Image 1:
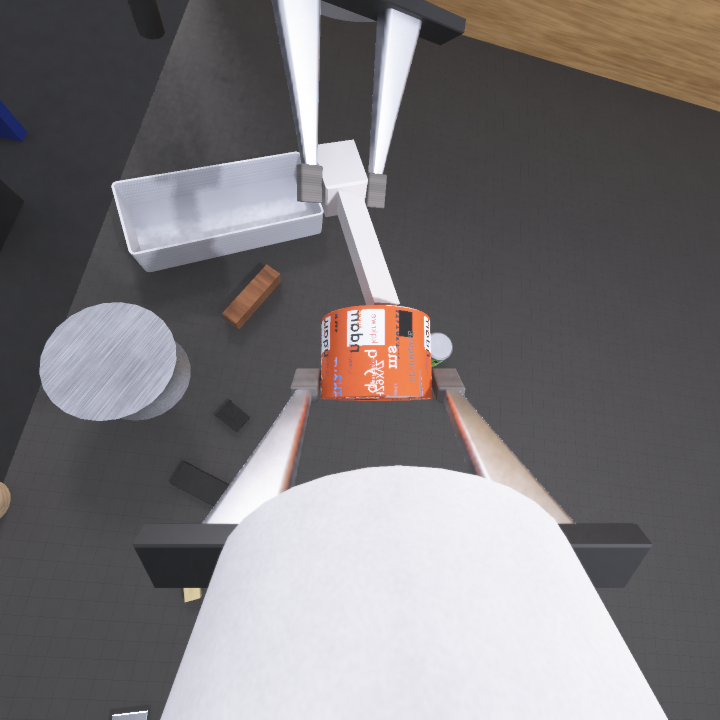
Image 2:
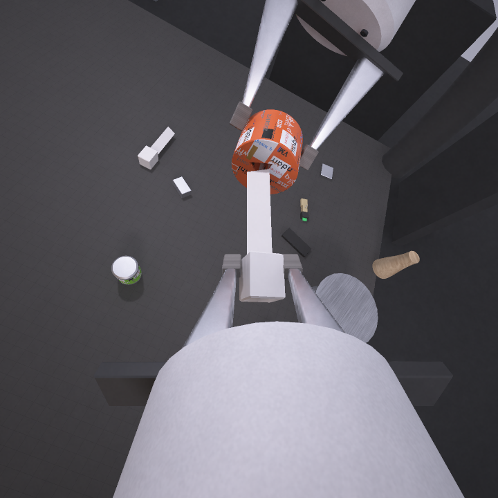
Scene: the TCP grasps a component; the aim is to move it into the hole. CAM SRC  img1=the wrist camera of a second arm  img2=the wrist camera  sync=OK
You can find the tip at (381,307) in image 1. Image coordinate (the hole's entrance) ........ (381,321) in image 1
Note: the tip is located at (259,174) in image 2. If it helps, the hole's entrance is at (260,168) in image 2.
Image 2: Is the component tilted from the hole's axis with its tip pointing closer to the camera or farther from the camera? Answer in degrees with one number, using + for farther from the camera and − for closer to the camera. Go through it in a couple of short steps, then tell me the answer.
If it were straight, the component would be seen about 43° from end-on
It's seen about 54° from end-on
Its tail end leans 54 - 43 = 11° farther from the camera, so its tip points closer to the camera
So: -11
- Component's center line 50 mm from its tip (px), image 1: (352,221)
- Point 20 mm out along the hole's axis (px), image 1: (380,280)
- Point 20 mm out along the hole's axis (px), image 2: (255,187)
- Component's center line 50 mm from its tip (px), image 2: (260,238)
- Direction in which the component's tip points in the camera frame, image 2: [0.00, -0.95, 0.31]
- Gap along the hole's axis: 6.5 mm
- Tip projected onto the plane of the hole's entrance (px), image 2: (260,168)
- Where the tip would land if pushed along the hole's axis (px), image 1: (381,321)
